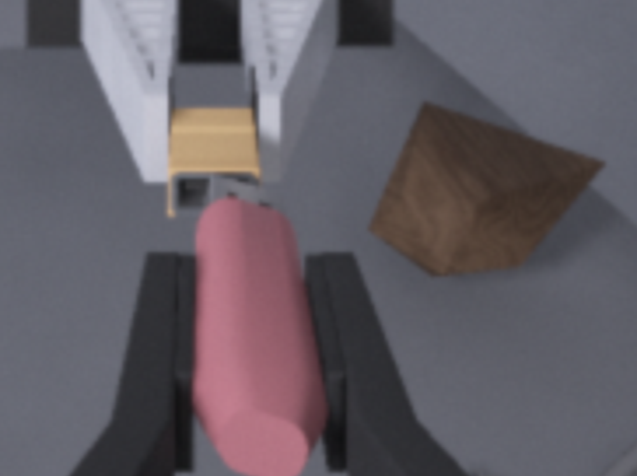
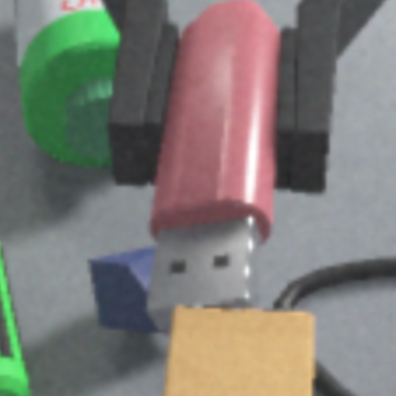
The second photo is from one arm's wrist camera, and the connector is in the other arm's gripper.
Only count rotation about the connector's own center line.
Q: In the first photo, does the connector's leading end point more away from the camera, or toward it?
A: away
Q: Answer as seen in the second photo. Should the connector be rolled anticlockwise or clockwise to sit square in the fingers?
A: clockwise
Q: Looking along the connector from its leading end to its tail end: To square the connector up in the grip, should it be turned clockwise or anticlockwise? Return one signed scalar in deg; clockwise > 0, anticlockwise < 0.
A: 17
